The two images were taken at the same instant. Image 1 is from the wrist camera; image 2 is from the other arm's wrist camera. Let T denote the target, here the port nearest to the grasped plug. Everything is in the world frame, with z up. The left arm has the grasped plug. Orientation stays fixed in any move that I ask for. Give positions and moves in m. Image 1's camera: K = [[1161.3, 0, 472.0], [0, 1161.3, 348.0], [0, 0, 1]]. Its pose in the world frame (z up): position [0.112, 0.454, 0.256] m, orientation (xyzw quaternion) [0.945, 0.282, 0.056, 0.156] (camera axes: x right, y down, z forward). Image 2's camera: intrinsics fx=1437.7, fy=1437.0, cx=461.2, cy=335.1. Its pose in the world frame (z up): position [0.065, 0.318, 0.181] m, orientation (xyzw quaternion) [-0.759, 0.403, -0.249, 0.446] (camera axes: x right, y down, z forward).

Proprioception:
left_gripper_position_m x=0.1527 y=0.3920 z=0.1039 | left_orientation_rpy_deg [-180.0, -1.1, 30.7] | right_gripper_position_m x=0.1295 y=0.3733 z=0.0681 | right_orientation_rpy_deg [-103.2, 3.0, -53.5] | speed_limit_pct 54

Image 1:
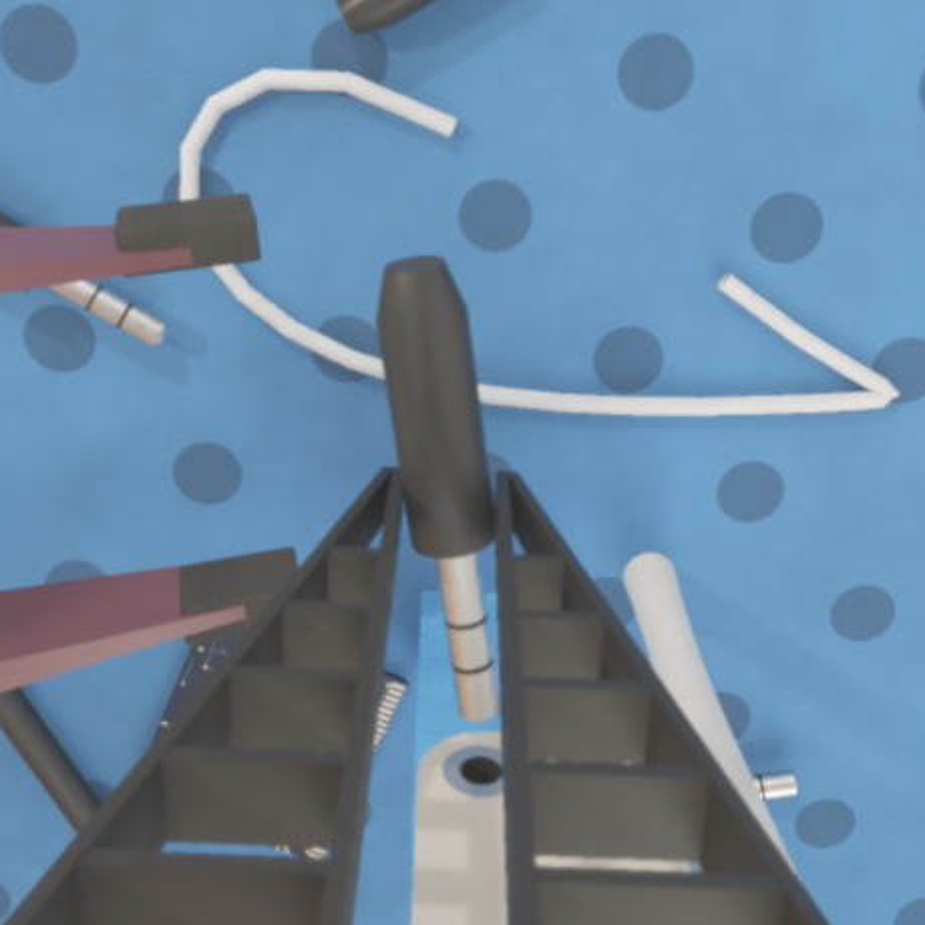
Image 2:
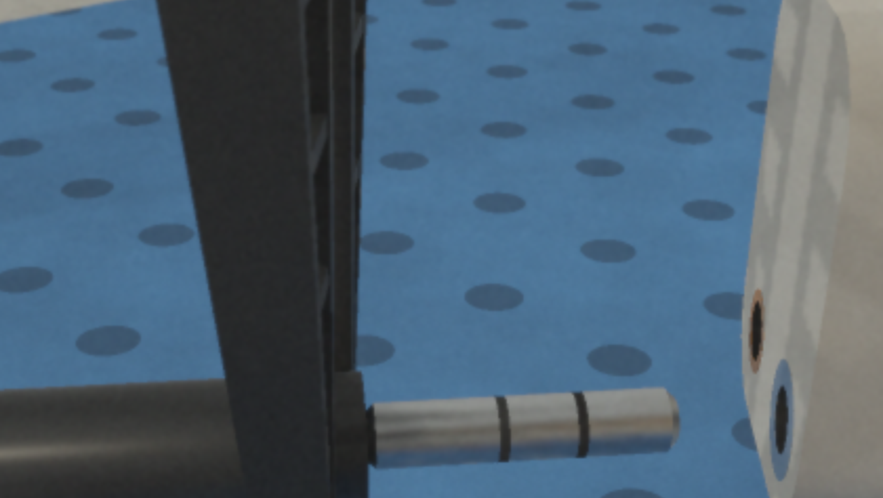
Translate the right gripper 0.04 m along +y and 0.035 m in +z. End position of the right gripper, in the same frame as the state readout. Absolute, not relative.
x=0.1295 y=0.4133 z=0.1031
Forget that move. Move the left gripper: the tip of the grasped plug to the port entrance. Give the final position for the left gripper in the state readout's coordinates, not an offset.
x=0.1586 y=0.3833 z=0.1039
